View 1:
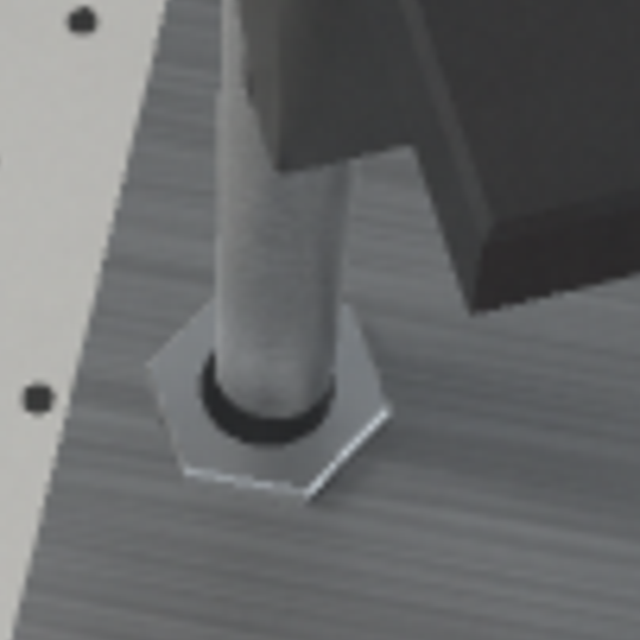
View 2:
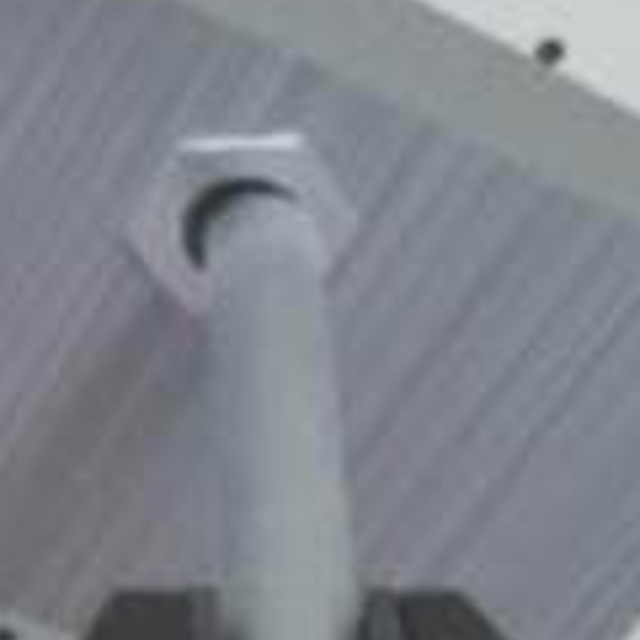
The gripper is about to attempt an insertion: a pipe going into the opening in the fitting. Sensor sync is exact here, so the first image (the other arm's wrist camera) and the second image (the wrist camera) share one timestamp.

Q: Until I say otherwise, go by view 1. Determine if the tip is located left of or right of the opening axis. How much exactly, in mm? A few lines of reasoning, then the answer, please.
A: Tip at (274, 363), opening at (267, 385)
Gap along the axis ≈ 0.3 mm
Pushed straight in, it lands at (274, 365)
Its miss has a component of 6.0 px right
Scale that way ≈ 12.0 px/mm
Offset = 6.0 / 12.0 = 0.5 mm
Answer: right, 0.5 mm

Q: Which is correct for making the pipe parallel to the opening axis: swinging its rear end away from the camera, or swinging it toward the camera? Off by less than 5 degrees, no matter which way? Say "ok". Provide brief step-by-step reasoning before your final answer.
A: If it were straight, the pipe would be seen about 29° from end-on
It's seen about 27° from end-on
Its rear end leans 29 - 27 = 2° toward the camera, so its tip points away from the camera
Answer: ok
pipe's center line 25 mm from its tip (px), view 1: (285, 206)
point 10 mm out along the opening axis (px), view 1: (269, 324)
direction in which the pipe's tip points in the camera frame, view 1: [0.01, 0.26, 0.97]
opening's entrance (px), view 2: (243, 231)
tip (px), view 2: (261, 242)
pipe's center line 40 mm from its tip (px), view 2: (281, 538)
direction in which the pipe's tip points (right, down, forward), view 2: [0.07, -0.67, 0.74]
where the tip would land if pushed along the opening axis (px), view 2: (261, 241)
